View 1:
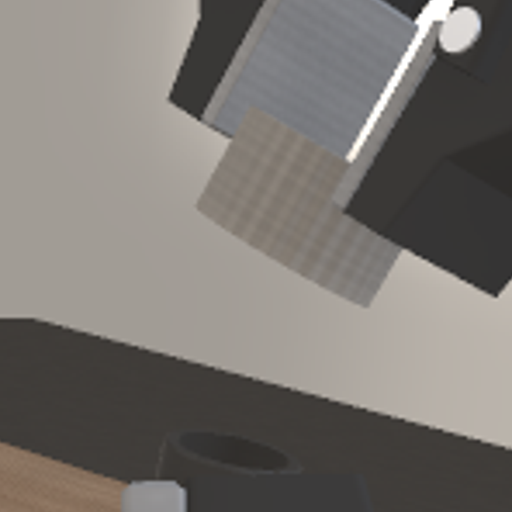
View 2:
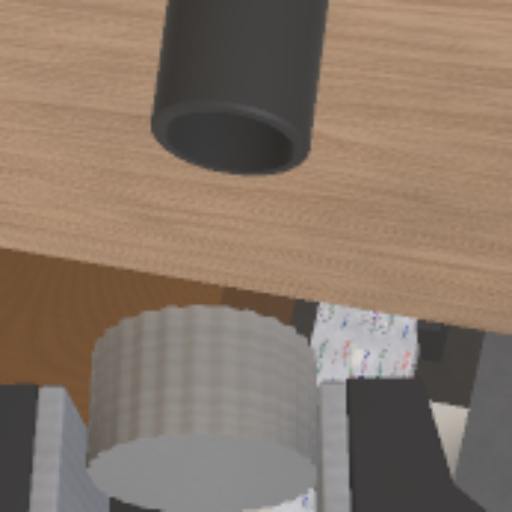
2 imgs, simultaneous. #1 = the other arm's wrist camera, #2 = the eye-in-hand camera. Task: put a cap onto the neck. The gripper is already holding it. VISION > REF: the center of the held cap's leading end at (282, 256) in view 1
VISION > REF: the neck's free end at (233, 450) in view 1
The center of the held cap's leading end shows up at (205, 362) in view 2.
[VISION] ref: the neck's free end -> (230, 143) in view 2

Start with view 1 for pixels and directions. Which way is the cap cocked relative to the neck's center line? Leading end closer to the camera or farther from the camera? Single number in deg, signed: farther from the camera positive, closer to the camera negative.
-5

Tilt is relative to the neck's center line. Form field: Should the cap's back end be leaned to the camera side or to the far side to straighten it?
The back end should be leaned 5° to the camera side.

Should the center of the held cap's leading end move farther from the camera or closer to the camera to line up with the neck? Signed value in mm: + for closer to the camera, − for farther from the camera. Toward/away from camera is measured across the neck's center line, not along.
-0.2

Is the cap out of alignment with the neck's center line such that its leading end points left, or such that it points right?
left

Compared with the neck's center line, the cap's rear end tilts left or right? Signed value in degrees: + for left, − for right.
-17
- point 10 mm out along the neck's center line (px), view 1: (253, 366)
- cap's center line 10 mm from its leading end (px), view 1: (328, 175)
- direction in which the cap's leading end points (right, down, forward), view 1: [-0.49, 0.82, 0.29]
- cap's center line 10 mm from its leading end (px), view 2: (204, 455)
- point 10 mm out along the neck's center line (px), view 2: (217, 239)
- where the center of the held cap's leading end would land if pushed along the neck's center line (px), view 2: (234, 143)
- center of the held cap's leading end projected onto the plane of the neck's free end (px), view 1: (237, 451)

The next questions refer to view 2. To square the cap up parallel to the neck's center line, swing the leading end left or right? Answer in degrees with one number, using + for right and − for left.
6

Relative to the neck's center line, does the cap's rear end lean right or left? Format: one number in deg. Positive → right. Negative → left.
6
